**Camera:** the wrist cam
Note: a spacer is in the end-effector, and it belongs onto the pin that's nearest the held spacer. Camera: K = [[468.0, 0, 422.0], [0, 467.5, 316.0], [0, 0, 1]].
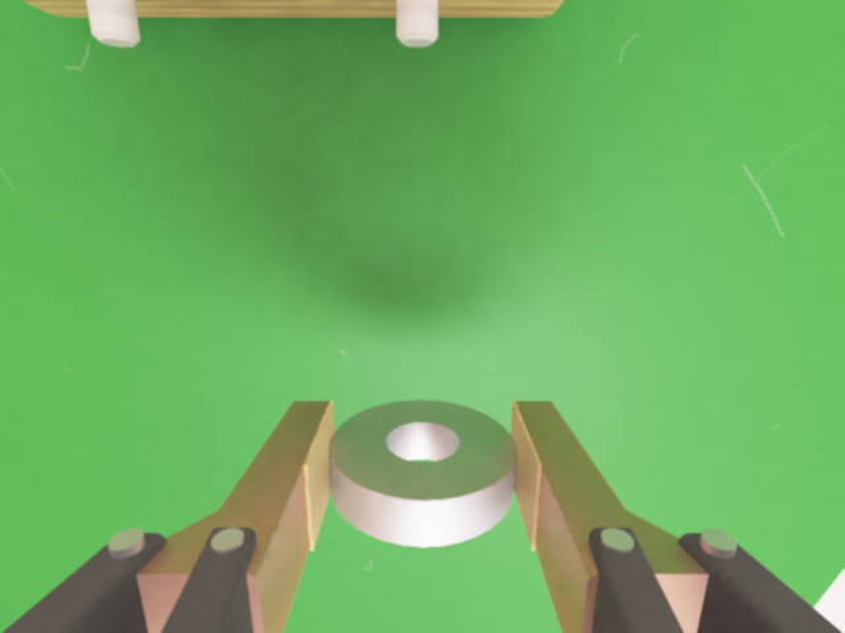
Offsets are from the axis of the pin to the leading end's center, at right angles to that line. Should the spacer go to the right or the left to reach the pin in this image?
The left

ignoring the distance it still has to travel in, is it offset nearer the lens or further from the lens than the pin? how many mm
further from the lens, 5.9 mm

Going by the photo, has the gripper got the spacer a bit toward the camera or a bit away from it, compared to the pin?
A bit away from the camera, 5.9 mm.
